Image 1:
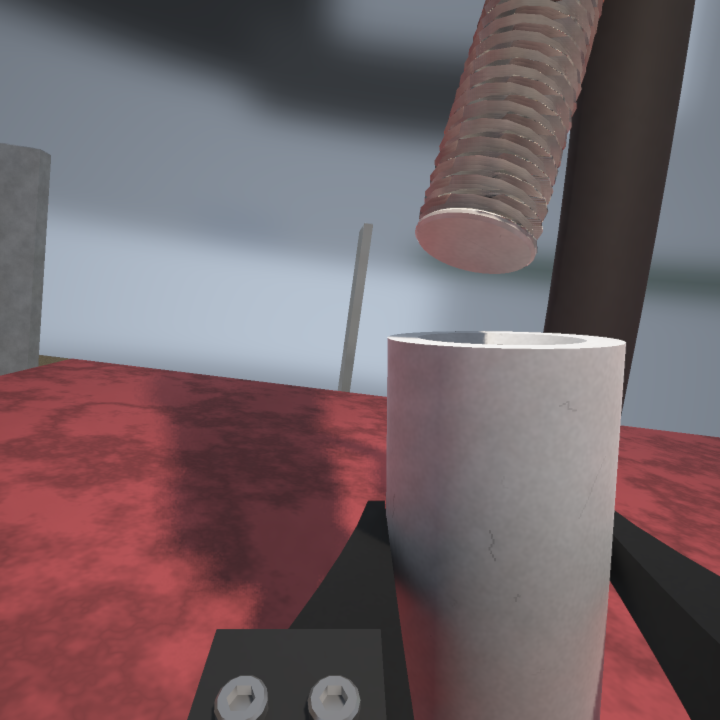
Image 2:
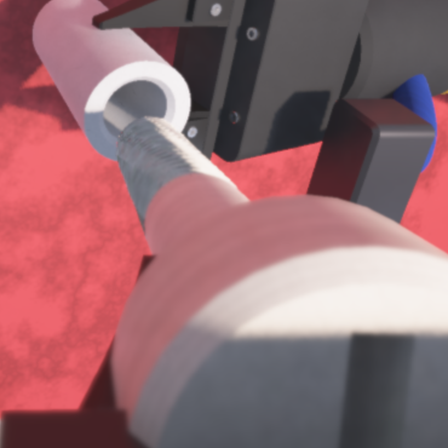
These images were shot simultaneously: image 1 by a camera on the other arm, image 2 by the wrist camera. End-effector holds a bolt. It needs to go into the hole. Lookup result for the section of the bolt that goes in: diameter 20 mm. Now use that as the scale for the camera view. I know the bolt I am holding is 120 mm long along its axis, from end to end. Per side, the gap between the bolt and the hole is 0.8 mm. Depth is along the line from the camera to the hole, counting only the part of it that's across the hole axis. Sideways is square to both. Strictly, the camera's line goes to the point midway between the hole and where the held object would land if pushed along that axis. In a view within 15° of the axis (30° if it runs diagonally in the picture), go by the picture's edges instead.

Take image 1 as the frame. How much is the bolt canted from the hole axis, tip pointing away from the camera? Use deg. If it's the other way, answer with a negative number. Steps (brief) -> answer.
If it were straight, the bolt would be seen about 96° from end-on
It's seen about 116° from end-on
Its rear end leans 116 - 96 = 20° away from the camera, so its tip points toward the camera
Answer: -20
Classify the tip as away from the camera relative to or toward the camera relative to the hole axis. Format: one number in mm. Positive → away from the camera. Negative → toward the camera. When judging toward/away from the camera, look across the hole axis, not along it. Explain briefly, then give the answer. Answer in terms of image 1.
Image 1: tip at (472, 248), hole at (497, 337)
Image 2: tip at (148, 148), hole at (138, 113)
Let g be the gap along the axis, d the offset away from image 1's camera, and s the offset to the right in image 1
s ≈ -4.4 mm
In image 1 it looks 14.2 mm out along the axis: 1.0 g + 0.07 d = 14.2
In image 2 it looks 9.9 mm out along the axis: 0.58 g - 0.68 d - 0.44 s = 9.9
Solving: g = 14.2 mm, d = 0.4 mm
Answer: 0.4
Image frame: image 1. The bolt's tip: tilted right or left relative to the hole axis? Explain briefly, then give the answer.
Tip at (472, 248)
30 mm back along its center line: (517, 89)
If it were straight, that would be at (478, 47)
The difference has a component of 42.6 px right
At about 6.55 px/mm, that's 42.6 / 6.55 = 6.5 mm
Its rear end leans asin(6.5 / 30) = 13° that way, so its tip points left
Answer: Left
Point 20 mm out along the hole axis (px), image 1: (502, 209)
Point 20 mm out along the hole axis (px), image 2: (164, 146)
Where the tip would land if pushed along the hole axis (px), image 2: (131, 125)
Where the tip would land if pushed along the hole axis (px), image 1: (469, 337)
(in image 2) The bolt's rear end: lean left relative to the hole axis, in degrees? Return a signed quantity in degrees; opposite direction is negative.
1
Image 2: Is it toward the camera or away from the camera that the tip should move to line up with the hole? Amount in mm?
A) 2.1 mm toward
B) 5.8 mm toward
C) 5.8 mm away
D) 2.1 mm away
A
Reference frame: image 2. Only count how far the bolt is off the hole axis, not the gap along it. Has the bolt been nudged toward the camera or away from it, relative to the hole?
Away from it
